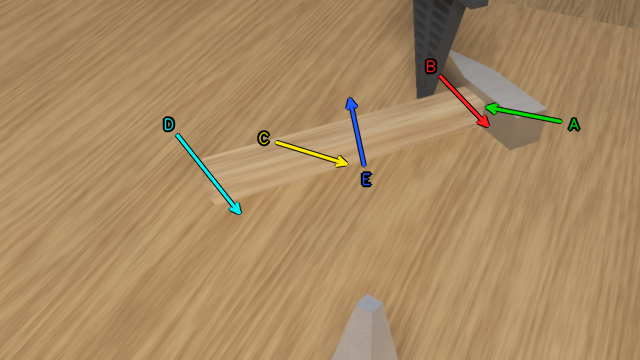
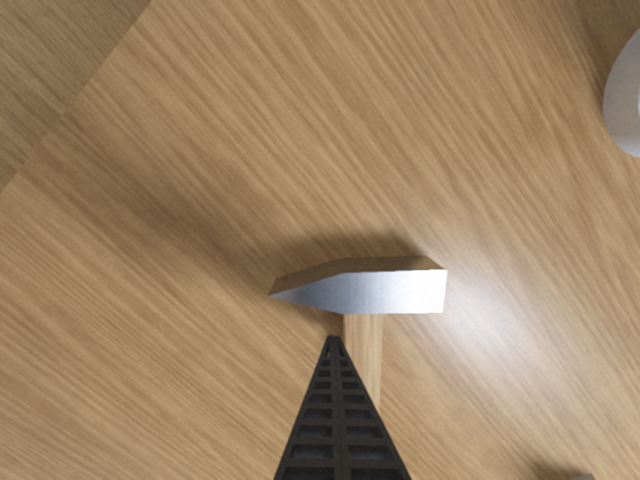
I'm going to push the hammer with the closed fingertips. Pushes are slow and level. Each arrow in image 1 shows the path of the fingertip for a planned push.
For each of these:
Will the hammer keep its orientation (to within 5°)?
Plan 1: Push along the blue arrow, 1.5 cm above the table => No
